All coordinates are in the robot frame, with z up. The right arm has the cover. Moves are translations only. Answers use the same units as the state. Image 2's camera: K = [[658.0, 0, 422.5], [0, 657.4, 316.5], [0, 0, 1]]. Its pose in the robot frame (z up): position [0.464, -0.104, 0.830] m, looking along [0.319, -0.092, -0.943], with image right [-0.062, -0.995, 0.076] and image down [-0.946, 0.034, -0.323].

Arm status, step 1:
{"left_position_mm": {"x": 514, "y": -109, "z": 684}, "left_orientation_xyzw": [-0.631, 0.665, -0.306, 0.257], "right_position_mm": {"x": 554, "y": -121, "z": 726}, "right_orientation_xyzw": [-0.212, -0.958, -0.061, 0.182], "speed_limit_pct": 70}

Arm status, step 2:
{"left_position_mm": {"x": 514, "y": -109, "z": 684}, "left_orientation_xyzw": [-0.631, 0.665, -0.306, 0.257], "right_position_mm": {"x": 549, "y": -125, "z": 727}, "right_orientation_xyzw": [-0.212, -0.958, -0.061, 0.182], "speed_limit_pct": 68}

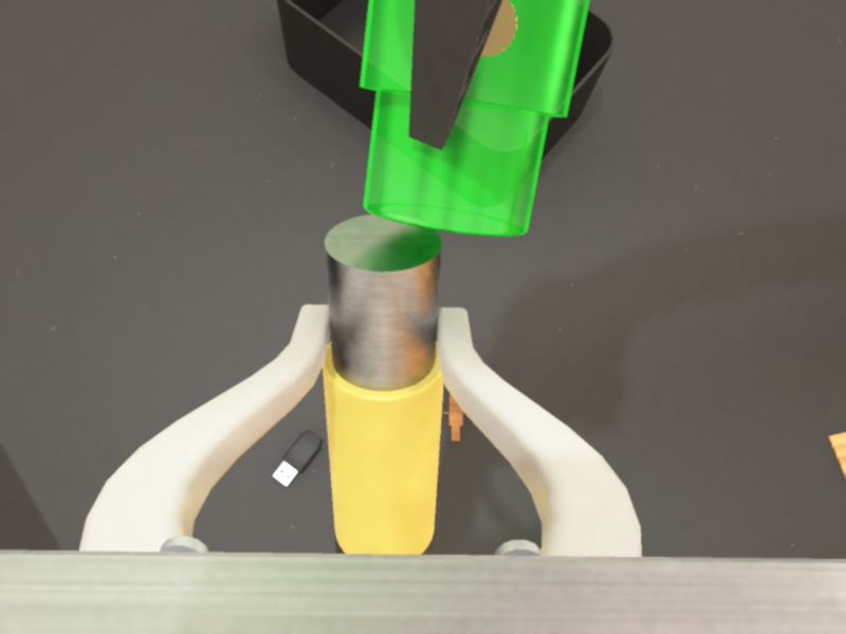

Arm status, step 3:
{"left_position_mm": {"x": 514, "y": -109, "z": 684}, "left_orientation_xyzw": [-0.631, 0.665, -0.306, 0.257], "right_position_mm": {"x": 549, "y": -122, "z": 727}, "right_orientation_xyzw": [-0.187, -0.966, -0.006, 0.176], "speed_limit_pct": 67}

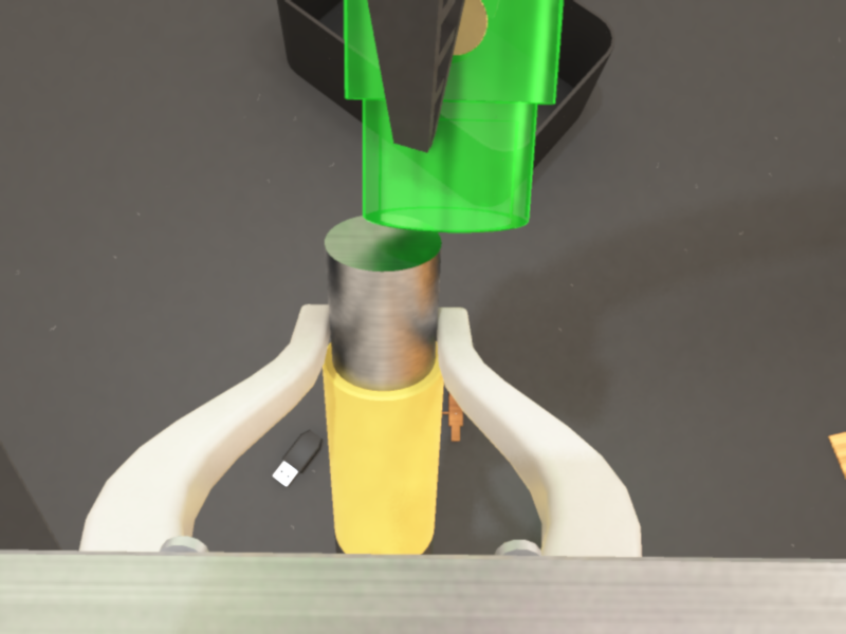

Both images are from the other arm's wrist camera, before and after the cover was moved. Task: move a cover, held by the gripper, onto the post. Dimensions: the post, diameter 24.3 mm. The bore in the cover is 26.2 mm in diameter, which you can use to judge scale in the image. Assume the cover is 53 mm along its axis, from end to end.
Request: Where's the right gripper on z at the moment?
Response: 727 mm

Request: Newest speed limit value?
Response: 67%

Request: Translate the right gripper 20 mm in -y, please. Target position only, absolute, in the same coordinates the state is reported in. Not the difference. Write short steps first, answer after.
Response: Now at {"x": 549, "y": -122, "z": 727}
Move by {"x": 0, "y": -20, "z": 0}
x: 549 + 0 = 549
y: -122 - 20 = -142
z: 727 + 0 = 727
Answer: {"x": 549, "y": -142, "z": 727}
